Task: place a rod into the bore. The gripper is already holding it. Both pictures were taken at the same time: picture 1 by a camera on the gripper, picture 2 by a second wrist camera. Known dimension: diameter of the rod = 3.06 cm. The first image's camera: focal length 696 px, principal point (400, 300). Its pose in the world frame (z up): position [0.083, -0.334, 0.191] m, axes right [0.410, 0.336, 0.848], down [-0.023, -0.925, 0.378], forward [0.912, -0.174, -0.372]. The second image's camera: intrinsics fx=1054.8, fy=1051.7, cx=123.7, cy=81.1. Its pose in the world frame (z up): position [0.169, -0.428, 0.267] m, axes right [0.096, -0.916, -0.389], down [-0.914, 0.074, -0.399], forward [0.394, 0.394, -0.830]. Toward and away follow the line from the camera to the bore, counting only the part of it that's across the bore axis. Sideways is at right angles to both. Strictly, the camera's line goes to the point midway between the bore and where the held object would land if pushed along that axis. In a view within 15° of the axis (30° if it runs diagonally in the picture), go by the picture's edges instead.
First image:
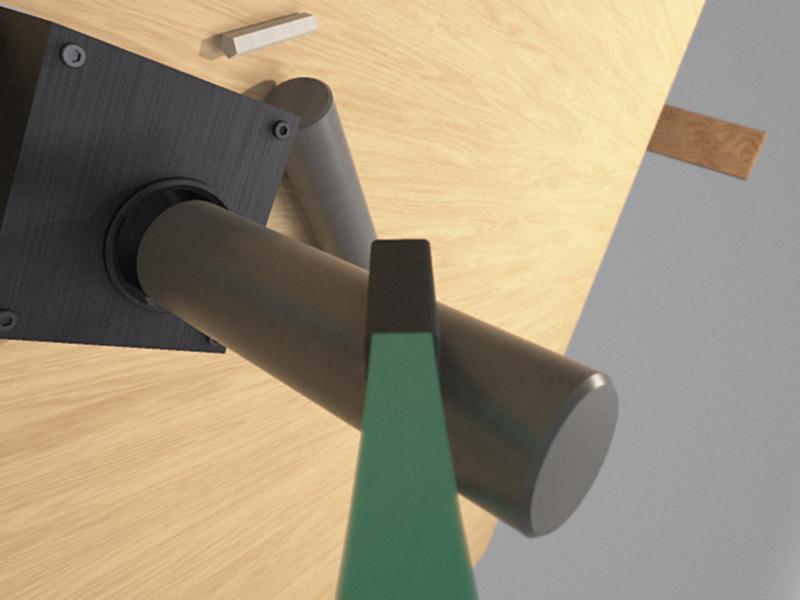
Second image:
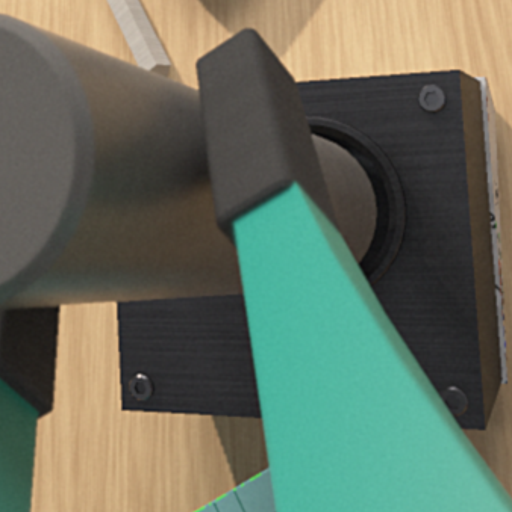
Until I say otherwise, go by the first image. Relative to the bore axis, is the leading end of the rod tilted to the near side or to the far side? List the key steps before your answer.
If it were straight, the rod would be seen about 32° from end-on
It's seen about 37° from end-on
Its rear end leans 37 - 32 = 5° to the far side, so its leading end points to the near side
So: near side
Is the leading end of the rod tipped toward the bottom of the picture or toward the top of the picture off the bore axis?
down
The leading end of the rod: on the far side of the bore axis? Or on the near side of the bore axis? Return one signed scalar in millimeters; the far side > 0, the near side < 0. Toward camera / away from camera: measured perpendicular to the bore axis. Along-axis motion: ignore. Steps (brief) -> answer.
The first image: leading end at (187, 254), bore at (177, 248)
The second image: leading end at (301, 212), bore at (308, 210)
Let g be the gap along the axis, d the offset away from the first image's camera, and s the offset downward in the first image
s ≈ -0.1 mm
In the first image it looks 3.0 mm out along the axis: 0.51 g + 0.86 d = 3.0
In the second image it looks 1.4 mm out along the axis: 0.24 g - 0.57 d - 0.78 s = 1.4
Solving: g = 5.7 mm, d = 0.1 mm
So: 0.1
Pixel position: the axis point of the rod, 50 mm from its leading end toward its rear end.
(308, 318)
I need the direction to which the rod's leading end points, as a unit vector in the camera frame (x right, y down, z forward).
[-0.73, -0.33, 0.59]
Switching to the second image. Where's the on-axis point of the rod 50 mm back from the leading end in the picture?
(208, 197)
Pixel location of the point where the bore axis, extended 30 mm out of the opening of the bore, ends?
(268, 221)
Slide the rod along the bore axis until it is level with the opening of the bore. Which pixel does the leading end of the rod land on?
(308, 210)
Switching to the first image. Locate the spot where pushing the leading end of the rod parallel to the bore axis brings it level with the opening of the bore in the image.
(178, 248)
